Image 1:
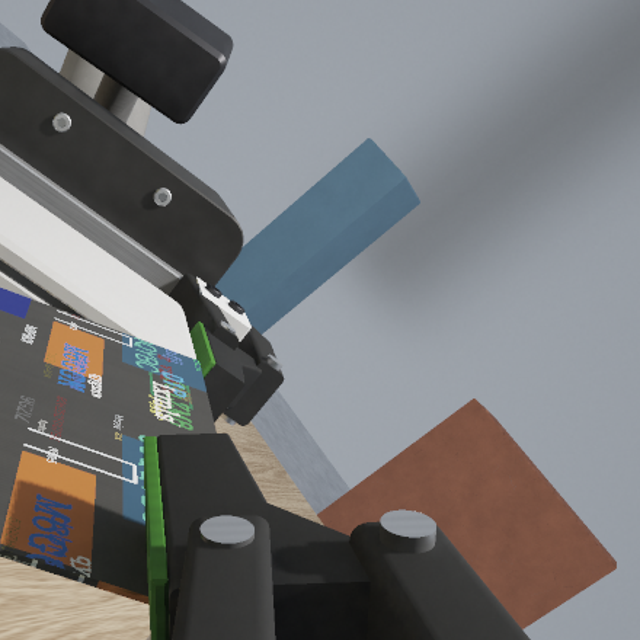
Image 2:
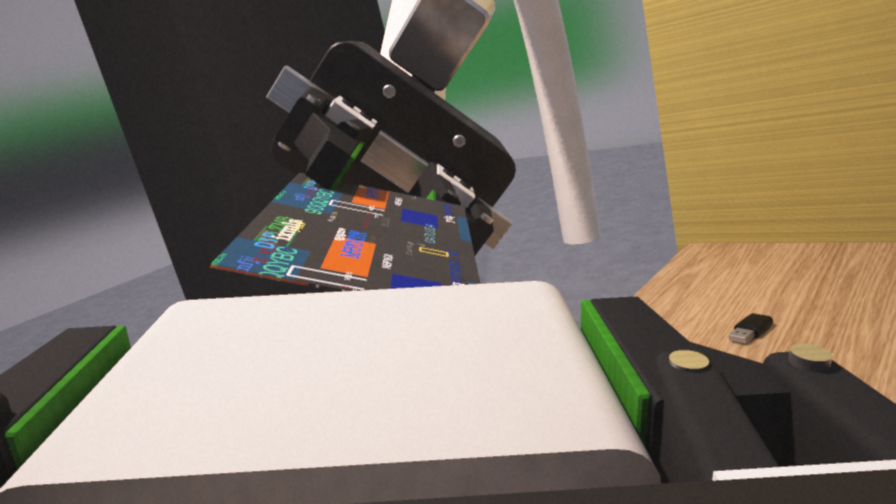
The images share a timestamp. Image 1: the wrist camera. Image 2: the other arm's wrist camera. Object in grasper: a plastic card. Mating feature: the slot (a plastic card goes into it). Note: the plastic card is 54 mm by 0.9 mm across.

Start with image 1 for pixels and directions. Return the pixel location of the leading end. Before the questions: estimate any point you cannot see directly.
(67, 314)
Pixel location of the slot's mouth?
(72, 315)
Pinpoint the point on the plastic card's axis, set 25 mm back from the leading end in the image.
(58, 357)
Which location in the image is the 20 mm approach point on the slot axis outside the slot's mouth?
(68, 348)
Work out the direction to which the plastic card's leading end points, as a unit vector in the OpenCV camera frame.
[-0.02, -0.34, 0.94]
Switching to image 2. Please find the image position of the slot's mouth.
(337, 315)
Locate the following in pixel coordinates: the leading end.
(351, 292)
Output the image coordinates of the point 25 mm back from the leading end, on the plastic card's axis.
(364, 251)
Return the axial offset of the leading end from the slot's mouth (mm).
6.8
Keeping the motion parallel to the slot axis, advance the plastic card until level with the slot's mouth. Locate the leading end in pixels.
(347, 307)
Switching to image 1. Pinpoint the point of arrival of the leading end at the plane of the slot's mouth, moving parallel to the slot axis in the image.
(68, 304)
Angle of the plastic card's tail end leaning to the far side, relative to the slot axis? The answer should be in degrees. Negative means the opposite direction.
0
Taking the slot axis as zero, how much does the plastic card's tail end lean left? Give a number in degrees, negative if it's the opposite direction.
1
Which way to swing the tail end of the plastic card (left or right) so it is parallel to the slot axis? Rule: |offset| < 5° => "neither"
neither
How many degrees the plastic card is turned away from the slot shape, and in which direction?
15° counterclockwise
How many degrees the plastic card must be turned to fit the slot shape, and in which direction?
15° clockwise
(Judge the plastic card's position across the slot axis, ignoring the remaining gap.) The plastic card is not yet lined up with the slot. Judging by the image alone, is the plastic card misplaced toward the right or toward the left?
Toward the left
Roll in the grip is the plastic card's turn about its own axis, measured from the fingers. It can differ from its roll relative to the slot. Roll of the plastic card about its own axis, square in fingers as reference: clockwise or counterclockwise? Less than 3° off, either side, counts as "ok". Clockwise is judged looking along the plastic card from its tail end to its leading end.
clockwise
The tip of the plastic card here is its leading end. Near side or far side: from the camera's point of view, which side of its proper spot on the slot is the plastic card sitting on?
Near side
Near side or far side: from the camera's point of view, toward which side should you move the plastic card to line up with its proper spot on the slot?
Far side
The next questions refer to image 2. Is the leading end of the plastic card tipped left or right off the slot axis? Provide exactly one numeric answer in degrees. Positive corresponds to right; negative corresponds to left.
-1
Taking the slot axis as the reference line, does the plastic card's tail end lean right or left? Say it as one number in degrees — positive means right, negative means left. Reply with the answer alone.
1
